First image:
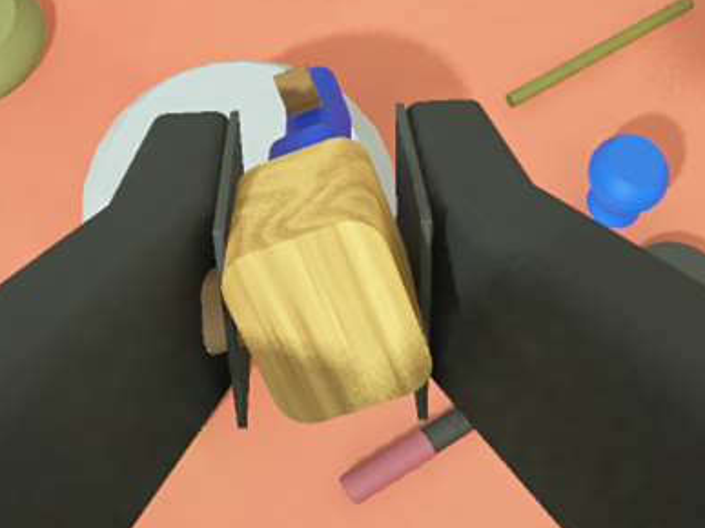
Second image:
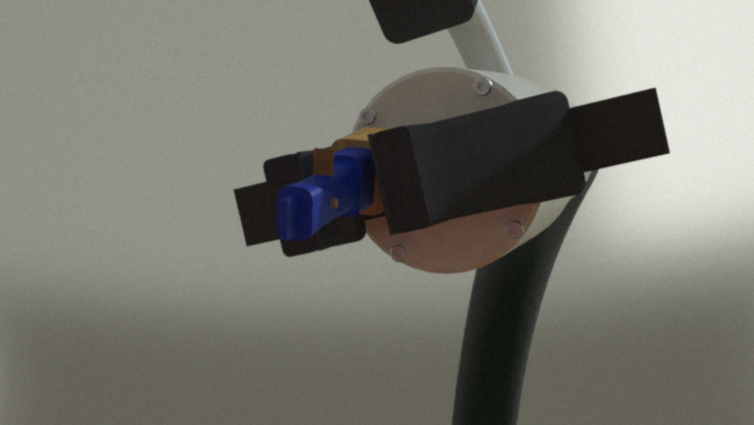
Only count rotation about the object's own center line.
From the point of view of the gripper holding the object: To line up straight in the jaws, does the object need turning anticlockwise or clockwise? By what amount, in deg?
clockwise, 18 deg
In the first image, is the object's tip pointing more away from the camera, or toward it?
away
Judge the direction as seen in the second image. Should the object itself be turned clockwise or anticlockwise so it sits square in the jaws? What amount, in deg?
anticlockwise, 18 deg
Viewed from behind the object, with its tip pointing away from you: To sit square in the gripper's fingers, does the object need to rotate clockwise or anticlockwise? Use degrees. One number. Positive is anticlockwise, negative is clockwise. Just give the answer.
-18
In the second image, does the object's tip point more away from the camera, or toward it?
toward
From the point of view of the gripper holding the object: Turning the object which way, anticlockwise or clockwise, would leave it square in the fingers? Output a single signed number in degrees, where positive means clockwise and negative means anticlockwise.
18
